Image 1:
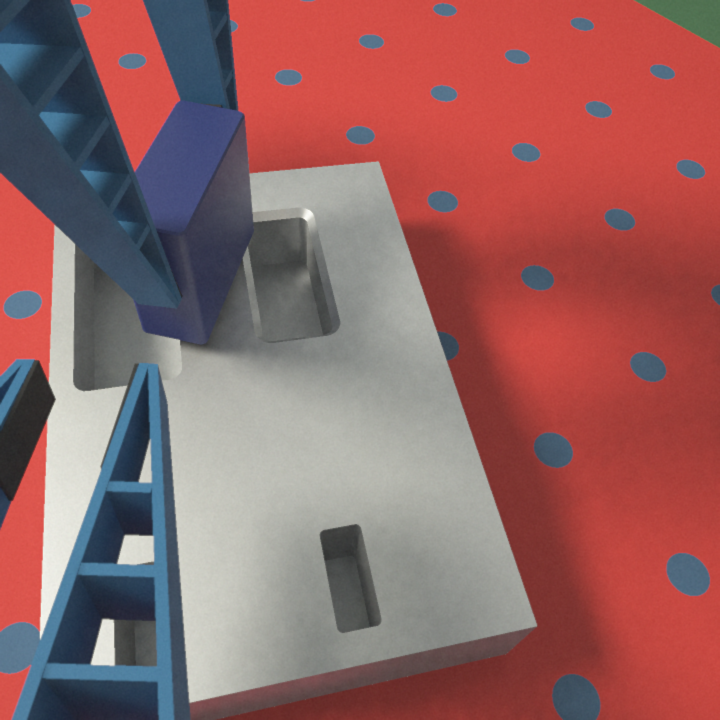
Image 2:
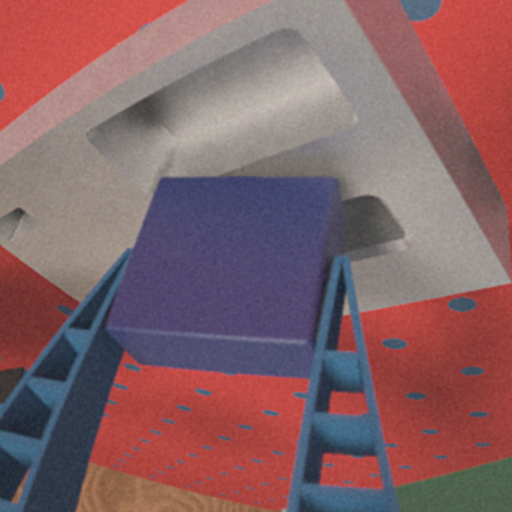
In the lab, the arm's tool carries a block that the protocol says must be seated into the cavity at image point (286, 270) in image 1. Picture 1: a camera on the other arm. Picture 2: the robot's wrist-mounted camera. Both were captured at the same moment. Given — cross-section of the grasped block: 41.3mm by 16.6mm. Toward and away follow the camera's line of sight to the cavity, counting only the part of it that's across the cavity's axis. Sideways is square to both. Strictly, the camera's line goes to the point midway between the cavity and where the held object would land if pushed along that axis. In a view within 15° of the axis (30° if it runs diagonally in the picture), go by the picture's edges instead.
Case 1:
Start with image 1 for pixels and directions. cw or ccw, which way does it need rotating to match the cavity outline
ccw
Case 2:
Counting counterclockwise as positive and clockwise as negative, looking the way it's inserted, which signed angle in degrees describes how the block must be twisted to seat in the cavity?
24°
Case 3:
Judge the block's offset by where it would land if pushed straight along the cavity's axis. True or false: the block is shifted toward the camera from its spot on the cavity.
True
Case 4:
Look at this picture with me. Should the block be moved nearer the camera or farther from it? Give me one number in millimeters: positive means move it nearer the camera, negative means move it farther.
-3.0 mm
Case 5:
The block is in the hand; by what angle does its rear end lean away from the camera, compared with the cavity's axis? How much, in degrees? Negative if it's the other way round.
0
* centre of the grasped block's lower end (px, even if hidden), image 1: x=201, y=277
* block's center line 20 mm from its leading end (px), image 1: x=191, y=221
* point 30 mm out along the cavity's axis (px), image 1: x=283, y=185
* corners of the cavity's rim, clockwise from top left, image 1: x=243, y=218, x=305, y=211, x=334, y=328, x=263, y=337
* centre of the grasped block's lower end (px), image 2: x=252, y=200
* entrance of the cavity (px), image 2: x=315, y=242
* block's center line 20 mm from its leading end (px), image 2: x=232, y=276
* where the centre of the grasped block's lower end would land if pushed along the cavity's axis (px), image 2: x=255, y=188
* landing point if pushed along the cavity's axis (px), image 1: x=203, y=286
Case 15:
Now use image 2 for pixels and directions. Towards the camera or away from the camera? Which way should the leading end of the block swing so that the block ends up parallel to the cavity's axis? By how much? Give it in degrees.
0°
